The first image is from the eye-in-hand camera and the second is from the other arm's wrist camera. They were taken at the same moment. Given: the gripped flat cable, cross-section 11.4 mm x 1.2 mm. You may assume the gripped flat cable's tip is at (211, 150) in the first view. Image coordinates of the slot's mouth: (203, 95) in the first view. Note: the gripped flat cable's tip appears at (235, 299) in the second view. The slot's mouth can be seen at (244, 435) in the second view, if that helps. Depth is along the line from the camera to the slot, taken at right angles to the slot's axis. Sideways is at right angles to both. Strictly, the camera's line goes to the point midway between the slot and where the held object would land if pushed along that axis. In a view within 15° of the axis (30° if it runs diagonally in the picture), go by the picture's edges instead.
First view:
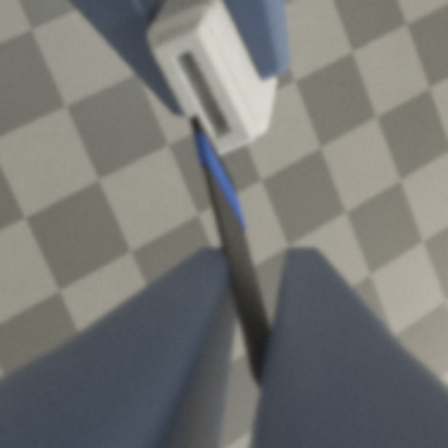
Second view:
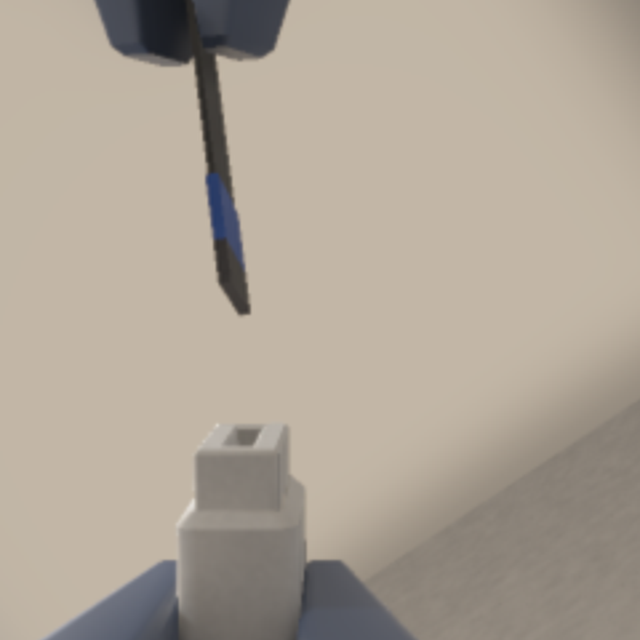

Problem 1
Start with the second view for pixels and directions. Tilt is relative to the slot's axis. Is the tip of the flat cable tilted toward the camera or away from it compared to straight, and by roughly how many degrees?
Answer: Toward the camera, 18°

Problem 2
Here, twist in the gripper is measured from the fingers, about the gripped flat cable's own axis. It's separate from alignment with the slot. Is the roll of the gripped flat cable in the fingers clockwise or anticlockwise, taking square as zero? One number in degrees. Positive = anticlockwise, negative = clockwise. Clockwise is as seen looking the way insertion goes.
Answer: 19

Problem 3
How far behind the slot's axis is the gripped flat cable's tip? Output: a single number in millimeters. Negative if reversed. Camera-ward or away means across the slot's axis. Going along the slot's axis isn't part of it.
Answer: 3.8

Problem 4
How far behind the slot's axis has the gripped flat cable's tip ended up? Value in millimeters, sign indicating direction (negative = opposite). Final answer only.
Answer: 3.8

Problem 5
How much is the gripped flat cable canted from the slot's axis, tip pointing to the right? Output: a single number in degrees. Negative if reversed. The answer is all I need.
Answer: 6

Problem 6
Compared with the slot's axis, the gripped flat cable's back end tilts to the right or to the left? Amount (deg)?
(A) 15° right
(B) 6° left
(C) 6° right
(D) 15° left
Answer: B

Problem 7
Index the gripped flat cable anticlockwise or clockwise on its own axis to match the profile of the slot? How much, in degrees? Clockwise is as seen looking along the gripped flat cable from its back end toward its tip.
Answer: 3° anticlockwise

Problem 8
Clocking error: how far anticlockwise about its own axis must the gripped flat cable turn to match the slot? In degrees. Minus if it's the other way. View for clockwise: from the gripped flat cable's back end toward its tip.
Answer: 3

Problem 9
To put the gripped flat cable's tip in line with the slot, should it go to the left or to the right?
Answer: right

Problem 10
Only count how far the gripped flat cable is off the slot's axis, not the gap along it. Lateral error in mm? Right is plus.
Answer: -0.6 mm
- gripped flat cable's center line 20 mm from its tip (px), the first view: (237, 251)
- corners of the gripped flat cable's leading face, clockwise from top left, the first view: (188, 117), (197, 113), (233, 180), (225, 184)
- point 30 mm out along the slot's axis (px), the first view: (168, 186)
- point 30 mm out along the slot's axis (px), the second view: (239, 90)
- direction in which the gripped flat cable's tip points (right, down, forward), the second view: [0.13, 0.97, -0.19]
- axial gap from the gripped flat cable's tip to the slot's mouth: 11.9 mm
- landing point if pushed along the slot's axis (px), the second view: (237, 429)
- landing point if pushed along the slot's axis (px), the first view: (221, 116)

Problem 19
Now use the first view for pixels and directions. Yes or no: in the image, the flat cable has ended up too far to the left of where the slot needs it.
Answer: No

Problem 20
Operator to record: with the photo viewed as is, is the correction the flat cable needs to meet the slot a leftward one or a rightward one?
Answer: Leftward
